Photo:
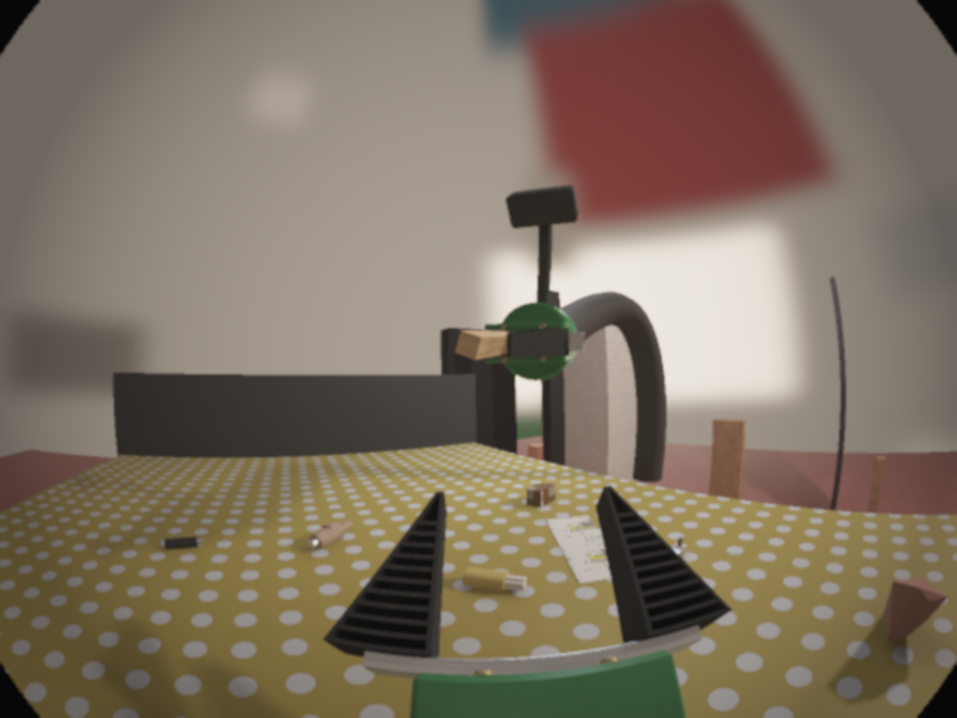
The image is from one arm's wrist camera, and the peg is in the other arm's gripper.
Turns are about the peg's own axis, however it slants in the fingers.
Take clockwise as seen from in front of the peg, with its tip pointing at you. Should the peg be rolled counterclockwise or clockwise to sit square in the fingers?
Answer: Counterclockwise
